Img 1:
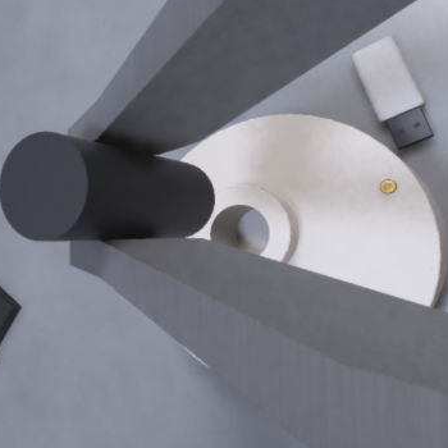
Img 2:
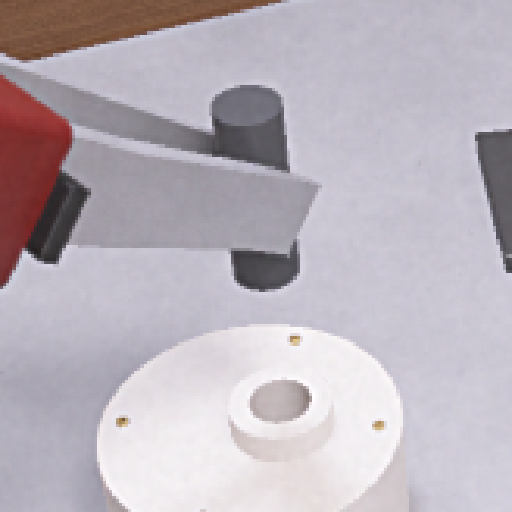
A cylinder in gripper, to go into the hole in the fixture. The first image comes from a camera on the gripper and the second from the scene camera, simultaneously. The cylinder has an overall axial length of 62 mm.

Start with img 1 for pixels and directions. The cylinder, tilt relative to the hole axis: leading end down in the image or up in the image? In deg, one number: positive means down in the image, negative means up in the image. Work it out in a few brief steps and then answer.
Leading end at (177, 200)
50 mm back along its center line: (76, 190)
If it were straight, that would be at (77, 190)
The difference has a component of 0.3 px down in the image
At about 4.89 px/mm, that's 0.3 / 4.89 = 0.1 mm
Its tail end leans asin(0.1 / 50) = 0° that way
So: 0

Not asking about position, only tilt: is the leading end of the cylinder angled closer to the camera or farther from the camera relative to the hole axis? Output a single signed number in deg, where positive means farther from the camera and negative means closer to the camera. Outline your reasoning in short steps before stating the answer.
Leading end at (177, 200)
50 mm back along its center line: (76, 190)
If it were straight, that would be at (77, 190)
The difference has a component of 0.9 px farther from the camera
At about 4.12 px/mm, that's 0.9 / 4.12 = 0.2 mm
Its tail end leans asin(0.2 / 50) = 0° that way
So: 0
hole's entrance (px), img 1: (238, 233)
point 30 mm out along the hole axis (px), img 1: (208, 233)
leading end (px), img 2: (266, 269)
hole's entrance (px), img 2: (280, 400)
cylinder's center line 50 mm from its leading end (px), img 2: (250, 139)
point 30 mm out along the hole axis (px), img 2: (271, 334)
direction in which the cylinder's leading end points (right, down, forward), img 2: [-0.04, 0.78, 0.62]
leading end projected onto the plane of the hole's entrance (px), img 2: (285, 421)
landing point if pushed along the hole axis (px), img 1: (252, 208)

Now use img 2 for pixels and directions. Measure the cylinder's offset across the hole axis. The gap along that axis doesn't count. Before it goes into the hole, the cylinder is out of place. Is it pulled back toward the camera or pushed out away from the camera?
Pulled back

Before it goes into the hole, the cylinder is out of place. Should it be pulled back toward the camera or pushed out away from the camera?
Pushed out
